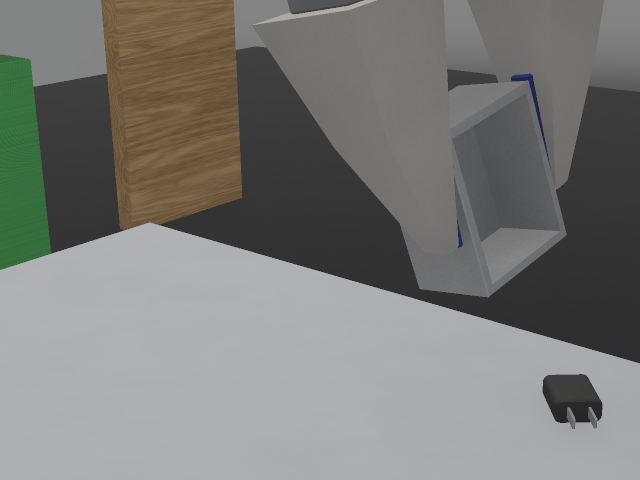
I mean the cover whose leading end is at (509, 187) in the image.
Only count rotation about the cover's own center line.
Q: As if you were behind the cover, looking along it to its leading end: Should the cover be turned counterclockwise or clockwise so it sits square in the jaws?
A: counterclockwise
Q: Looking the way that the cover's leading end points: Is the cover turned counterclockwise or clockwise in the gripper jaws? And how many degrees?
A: clockwise, 4°
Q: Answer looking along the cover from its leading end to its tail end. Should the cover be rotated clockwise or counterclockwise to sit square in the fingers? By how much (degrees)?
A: clockwise, 4°
